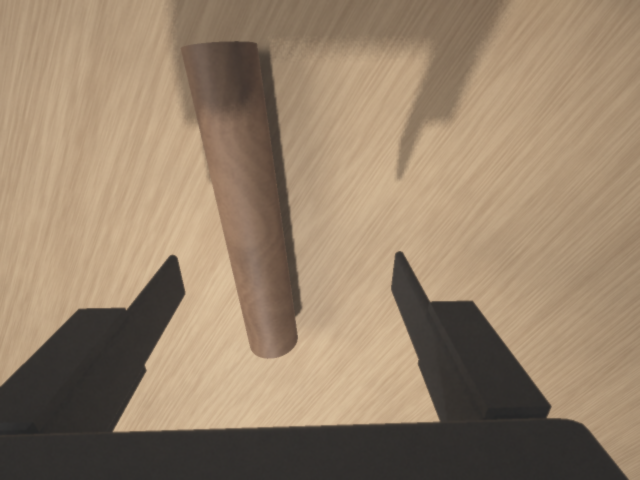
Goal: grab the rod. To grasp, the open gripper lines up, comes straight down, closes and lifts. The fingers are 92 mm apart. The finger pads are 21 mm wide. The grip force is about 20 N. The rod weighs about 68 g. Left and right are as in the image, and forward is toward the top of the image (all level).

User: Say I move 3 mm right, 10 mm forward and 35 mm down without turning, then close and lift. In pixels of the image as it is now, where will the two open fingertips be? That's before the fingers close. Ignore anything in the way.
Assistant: [209, 220] and [384, 218]

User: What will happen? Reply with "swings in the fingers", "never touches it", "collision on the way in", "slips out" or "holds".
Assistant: holds

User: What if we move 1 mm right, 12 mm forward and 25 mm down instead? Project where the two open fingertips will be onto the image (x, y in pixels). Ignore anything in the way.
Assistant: [198, 226] and [385, 223]

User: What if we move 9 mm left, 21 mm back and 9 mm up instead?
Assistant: [164, 325] and [372, 321]

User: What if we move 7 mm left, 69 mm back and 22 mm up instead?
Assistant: [179, 424] and [374, 418]
